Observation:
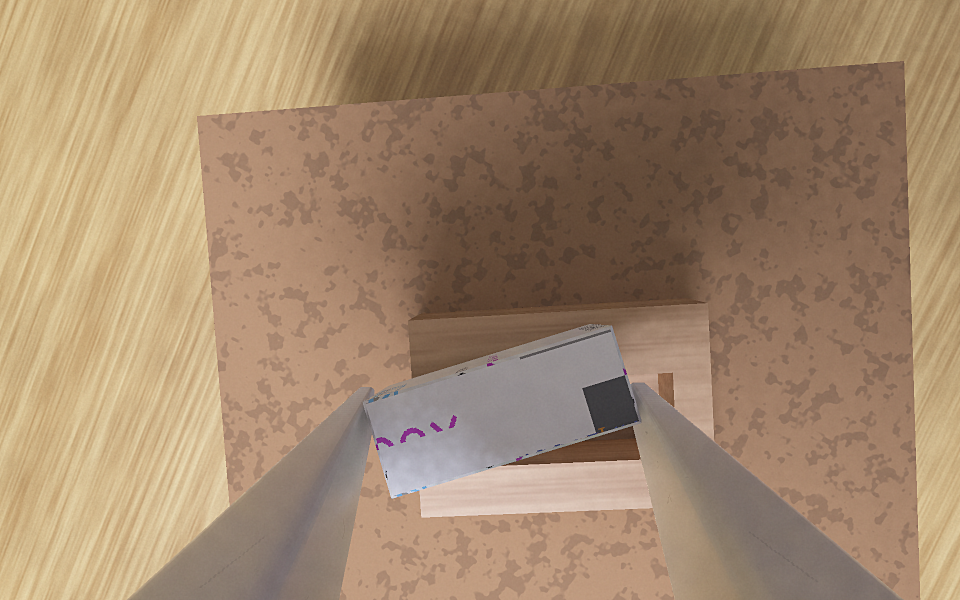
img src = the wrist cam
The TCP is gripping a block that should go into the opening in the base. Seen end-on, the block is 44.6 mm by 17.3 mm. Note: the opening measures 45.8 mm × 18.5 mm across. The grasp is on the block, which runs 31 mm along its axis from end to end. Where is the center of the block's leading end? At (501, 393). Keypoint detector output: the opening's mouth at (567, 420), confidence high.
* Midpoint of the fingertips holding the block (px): (501, 396)
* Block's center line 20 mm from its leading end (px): (501, 405)
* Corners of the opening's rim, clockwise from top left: (458, 383), (672, 372), (677, 458), (464, 467)
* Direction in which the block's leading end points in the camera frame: [0.03, 0.03, 1.00]

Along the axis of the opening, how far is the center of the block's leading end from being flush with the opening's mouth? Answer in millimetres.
Unclear from nearly end-on: about 0 to 10 mm. A look from the side would help.
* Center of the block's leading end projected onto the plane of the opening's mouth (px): (501, 391)

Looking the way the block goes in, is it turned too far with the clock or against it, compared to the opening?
Against it

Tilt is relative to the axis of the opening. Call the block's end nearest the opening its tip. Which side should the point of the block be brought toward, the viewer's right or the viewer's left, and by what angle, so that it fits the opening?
The viewer's right, 2°

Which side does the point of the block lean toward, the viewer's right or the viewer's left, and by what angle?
The viewer's left, 2°

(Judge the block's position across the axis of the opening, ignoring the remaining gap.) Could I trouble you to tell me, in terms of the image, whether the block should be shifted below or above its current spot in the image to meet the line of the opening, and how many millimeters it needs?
Below, 6 mm

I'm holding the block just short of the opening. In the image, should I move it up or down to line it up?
down

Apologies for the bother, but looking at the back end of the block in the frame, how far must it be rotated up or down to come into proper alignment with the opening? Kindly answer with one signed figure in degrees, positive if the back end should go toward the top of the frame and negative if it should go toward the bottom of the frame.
-5°

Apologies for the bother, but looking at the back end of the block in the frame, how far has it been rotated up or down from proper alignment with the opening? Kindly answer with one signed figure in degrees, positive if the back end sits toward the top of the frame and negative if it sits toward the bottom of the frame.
+5°

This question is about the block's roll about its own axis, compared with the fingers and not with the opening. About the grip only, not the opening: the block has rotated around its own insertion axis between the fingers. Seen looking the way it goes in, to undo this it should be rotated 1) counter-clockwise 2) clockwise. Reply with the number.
2

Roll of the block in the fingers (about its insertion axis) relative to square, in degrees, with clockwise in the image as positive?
-16°
